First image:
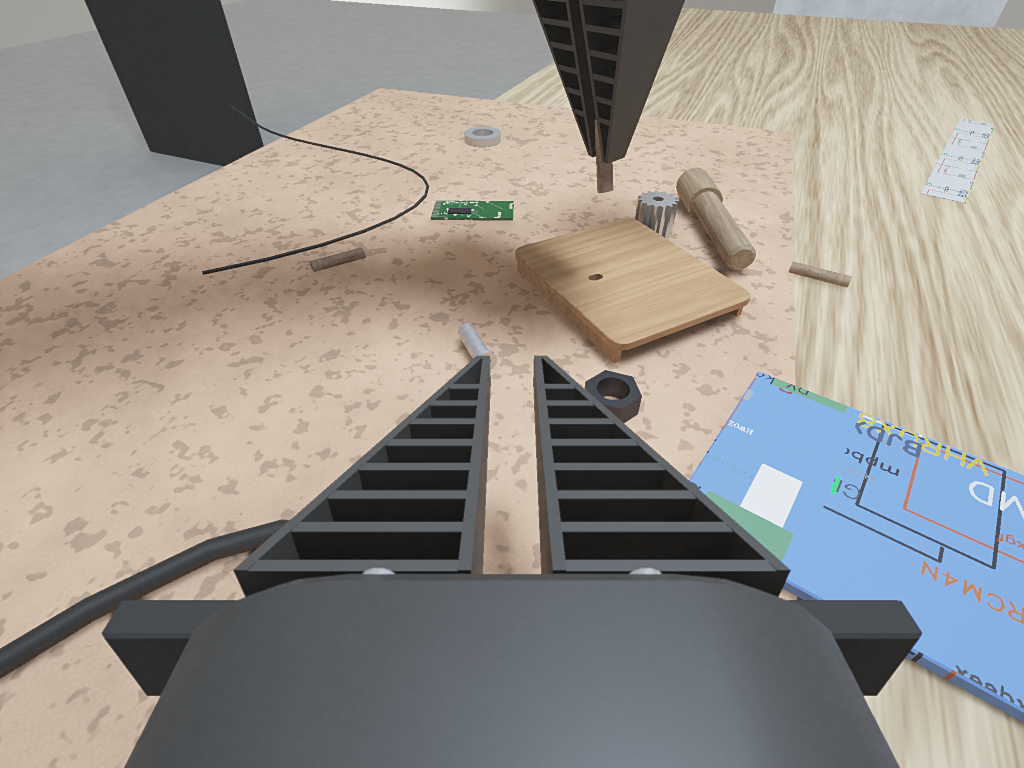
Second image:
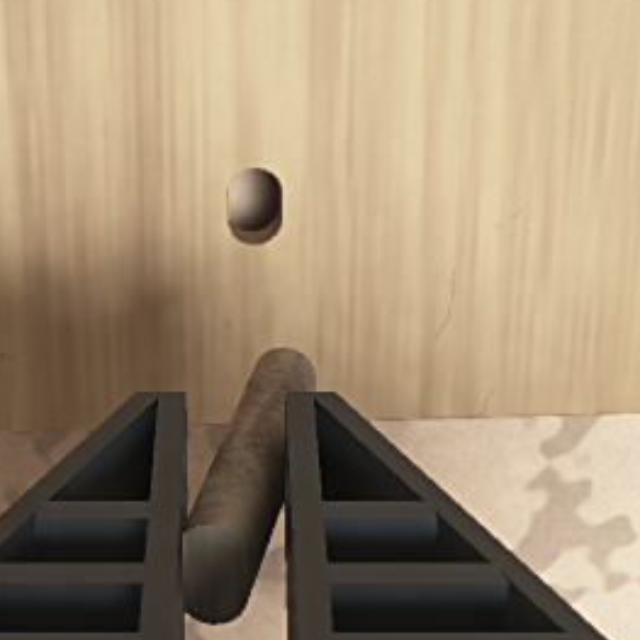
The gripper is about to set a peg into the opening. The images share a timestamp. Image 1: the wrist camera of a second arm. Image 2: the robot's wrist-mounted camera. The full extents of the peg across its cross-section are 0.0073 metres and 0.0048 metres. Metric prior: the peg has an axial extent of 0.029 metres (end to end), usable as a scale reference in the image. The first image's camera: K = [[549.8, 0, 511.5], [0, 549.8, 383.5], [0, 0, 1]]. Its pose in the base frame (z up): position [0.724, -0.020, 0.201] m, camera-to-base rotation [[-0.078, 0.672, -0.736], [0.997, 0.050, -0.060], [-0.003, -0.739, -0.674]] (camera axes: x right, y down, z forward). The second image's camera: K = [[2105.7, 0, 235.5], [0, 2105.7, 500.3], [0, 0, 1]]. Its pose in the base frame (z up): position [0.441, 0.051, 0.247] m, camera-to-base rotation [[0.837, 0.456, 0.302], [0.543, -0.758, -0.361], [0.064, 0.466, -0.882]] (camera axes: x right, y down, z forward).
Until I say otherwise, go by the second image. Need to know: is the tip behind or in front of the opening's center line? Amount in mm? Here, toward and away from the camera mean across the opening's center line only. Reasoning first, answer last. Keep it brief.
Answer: The second image: tip at [284, 391], opening at [255, 207]
The first image: tip at [605, 191], opening at [595, 277]
Let g be the gap along the axis, d the offset away from the second image's camera, and s the offset to the right in the second image
s ≈ -0.7 mm
In the second image it looks 14.0 mm out along the axis: 0.35 g + 0.94 d = 14.0
In the first image it looks 36.7 mm out along the axis: 0.86 g - 0.39 d - 0.33 s = 36.7
Solving: g = 42.1 mm, d = -0.8 mm
=> 0.8 mm in front
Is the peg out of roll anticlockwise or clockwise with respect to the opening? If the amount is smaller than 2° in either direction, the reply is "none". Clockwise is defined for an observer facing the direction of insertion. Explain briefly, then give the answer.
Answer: Across its tip, its midline runs from [253, 389] to [315, 394]
Matched to the opening, that would run from [253, 389] to [315, 394]
So it's rolled about 0°
=> none
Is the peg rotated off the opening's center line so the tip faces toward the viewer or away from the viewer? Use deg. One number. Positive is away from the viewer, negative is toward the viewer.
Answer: 3
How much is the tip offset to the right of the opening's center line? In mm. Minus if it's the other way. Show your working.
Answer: Tip at [284, 391], opening at [255, 207]
Gap along the axis ≈ 42.2 mm
Pushed straight in, it lands at [246, 202]
Its miss has a component of 7.7 px to the left
Scale that way ≈ 10.69 px/mm
Offset = 7.7 / 10.69 = 0.7 mm
=> -0.7
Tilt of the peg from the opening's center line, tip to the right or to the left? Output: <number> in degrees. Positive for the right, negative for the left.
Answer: 14
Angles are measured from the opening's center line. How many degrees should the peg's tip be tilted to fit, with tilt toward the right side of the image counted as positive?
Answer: -14°
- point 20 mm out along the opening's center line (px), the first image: [600, 239]
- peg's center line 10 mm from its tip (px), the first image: [604, 166]
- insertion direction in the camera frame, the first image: [0.00, 0.74, 0.67]
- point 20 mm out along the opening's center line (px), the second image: [272, 287]
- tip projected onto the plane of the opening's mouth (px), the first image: [595, 276]
